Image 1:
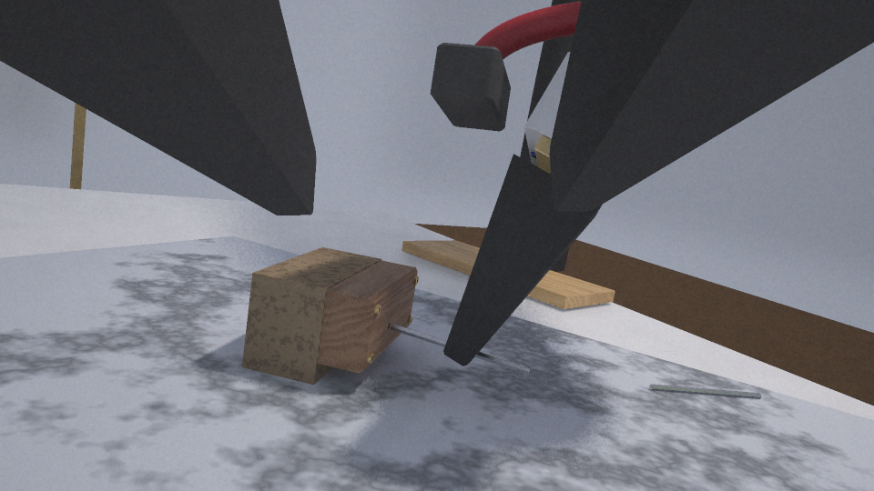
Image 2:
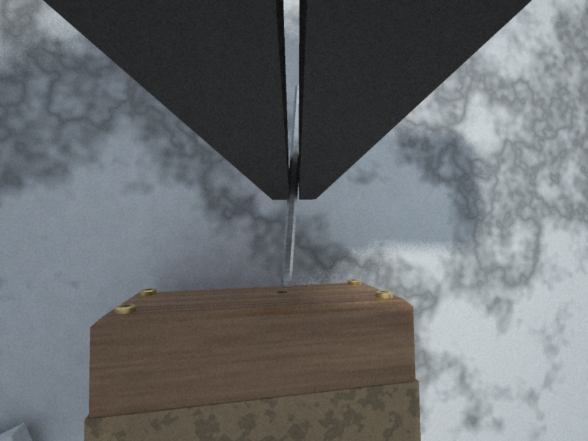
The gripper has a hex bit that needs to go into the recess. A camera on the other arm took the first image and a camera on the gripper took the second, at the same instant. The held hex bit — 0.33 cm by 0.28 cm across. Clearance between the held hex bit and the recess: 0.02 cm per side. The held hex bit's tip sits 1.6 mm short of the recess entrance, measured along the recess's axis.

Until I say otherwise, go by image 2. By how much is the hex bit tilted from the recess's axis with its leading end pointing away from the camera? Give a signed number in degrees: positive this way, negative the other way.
-5

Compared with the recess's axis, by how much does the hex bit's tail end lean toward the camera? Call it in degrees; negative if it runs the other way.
-5

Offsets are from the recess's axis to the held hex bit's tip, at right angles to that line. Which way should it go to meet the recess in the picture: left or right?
Left

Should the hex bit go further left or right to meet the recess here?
left

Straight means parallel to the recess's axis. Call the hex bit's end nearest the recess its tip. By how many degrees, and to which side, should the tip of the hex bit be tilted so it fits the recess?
5° to the right

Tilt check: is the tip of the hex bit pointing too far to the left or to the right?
left

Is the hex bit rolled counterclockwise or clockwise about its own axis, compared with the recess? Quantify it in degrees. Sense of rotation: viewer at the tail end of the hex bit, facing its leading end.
Can't tell exactly from this view: somewhere between 24 deg clockwise and 10 deg counterclockwise. A closer look or another angle would help.

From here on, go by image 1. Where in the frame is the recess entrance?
(389, 325)

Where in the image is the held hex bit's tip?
(391, 326)

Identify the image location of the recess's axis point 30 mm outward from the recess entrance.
(451, 339)

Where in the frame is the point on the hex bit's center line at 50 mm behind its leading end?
(494, 360)

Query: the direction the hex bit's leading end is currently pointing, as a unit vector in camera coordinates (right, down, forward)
[-0.92, -0.27, 0.27]

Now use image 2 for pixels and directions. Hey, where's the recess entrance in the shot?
(281, 292)

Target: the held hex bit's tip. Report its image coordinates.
(285, 287)

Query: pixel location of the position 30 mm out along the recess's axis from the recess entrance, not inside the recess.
(280, 195)

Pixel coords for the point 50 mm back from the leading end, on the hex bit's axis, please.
(296, 131)

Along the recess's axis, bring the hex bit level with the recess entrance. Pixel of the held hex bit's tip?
(286, 292)

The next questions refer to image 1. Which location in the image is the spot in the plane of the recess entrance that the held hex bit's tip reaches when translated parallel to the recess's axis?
(388, 325)

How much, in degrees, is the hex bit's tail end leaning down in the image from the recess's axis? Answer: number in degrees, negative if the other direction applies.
5

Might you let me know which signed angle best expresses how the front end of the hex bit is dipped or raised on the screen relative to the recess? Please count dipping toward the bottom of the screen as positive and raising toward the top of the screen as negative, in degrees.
-5°
